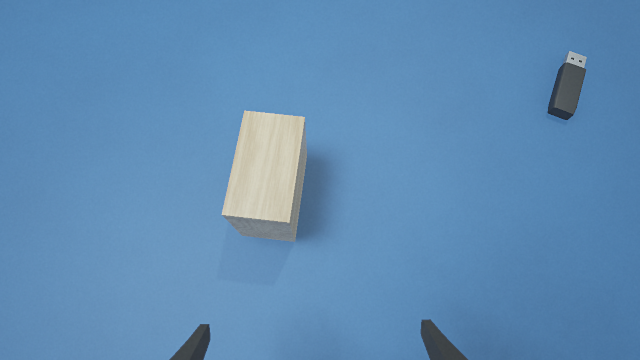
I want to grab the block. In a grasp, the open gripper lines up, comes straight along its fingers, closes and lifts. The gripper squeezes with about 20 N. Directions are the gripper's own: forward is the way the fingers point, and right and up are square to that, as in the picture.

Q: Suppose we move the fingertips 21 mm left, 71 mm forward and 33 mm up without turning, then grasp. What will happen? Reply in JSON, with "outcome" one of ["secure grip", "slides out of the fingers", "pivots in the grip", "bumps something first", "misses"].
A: {"outcome": "secure grip"}

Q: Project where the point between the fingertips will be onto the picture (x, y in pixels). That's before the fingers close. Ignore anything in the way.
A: [273, 182]

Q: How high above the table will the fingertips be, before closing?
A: 30 mm
